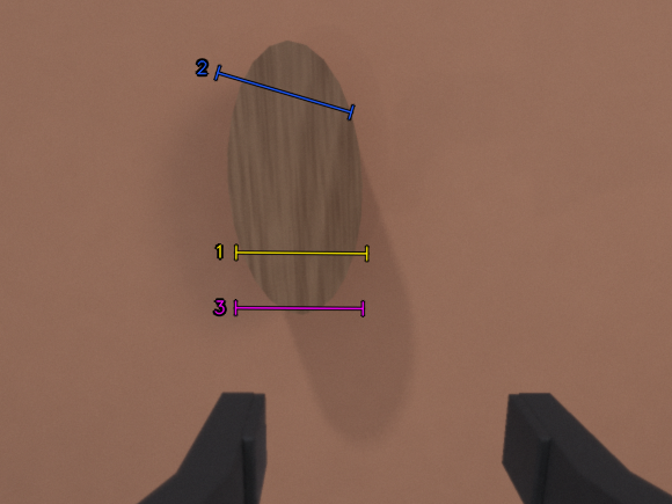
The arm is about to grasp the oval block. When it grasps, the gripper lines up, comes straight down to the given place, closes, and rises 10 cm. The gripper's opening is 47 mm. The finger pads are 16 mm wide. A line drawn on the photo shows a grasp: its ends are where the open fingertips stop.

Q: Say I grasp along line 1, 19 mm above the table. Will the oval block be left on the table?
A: No
